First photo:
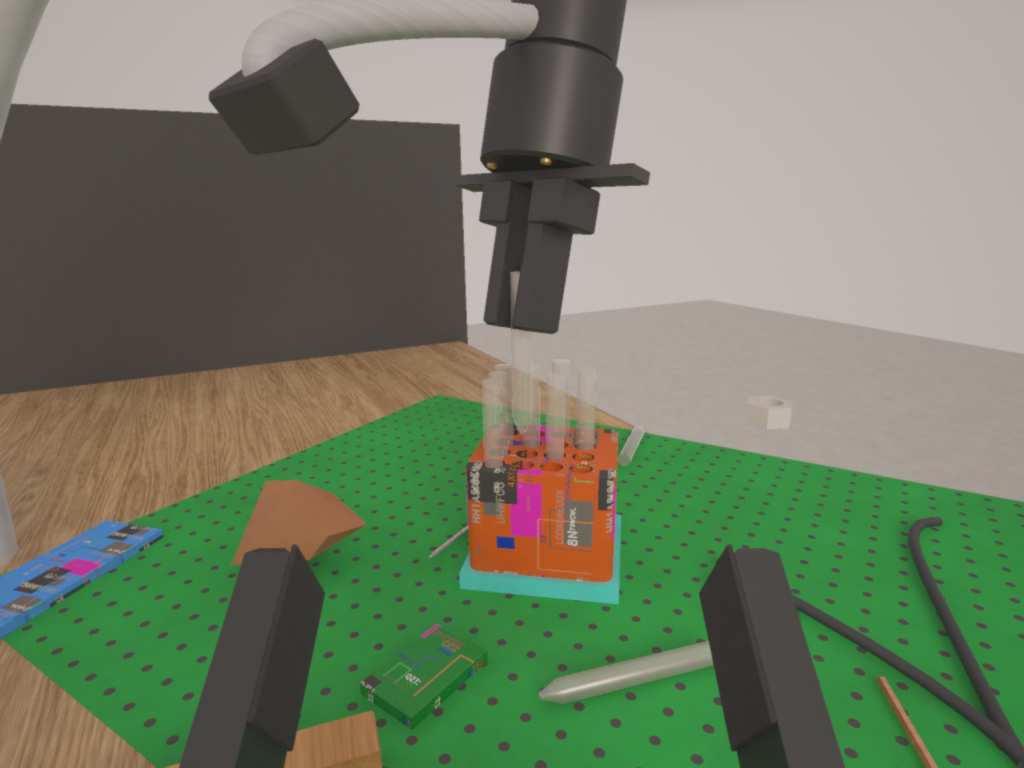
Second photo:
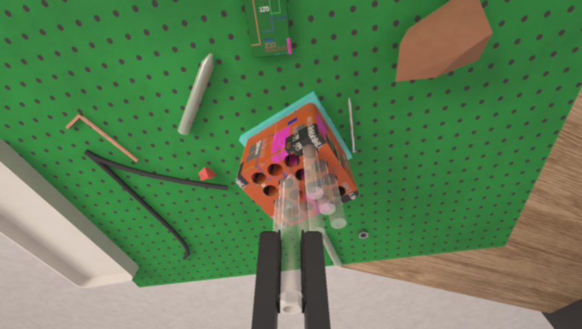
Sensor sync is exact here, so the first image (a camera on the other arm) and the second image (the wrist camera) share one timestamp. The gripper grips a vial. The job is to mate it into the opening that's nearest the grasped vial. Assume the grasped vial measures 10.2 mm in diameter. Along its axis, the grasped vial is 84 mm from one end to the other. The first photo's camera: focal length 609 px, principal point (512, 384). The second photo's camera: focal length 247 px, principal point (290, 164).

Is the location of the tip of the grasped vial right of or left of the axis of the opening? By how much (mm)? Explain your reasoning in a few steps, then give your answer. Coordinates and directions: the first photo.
Tip at (522, 433), opening at (522, 465)
Gap along the axis ≈ 18.5 mm
Pushed straight in, it lands at (522, 465)
Its miss has a component of 0.6 px right
Scale that way ≈ 1.86 px/mm
Offset = 0.6 / 1.86 = 0.3 mm
So: Right, 0.3 mm
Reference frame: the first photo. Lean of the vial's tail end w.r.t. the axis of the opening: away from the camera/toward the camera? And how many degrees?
0°
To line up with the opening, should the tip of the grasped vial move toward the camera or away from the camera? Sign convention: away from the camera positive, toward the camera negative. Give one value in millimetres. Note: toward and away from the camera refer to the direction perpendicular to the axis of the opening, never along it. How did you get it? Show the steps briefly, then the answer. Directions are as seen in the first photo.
The first photo: tip at (522, 433), opening at (522, 465)
The second photo: tip at (290, 175), opening at (292, 160)
Let g be the gap along the axis, d the offset away from the first photo's camera, and s the offset to the right in the first photo
s ≈ 0.3 mm
In the first photo it looks 16.6 mm out along the axis: 0.91 g + 0.4 d = 16.6
In the second photo it looks -0.8 mm across the axis (right is positive): 0.67 d - 0.74 s = -0.8
Solving: g = 18.6 mm, d = -0.9 mm
So: 0.9
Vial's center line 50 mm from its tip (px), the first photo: (521, 340)
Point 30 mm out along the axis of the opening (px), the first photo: (521, 412)
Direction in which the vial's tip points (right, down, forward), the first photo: [0.02, 0.96, 0.28]
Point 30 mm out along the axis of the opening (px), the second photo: (292, 186)
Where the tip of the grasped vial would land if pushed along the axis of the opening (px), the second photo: (290, 160)
